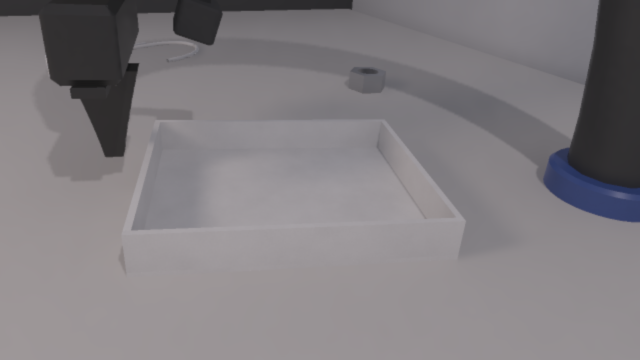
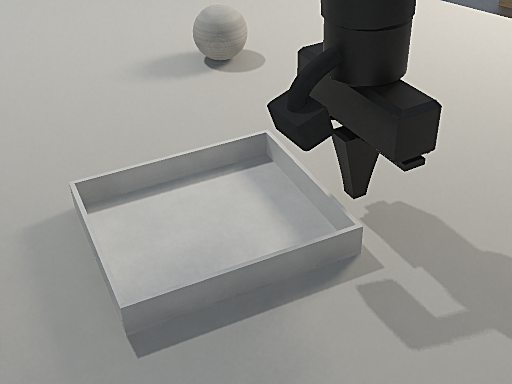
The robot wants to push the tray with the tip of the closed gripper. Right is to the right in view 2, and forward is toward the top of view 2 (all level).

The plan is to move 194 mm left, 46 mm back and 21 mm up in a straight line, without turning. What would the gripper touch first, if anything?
The tray
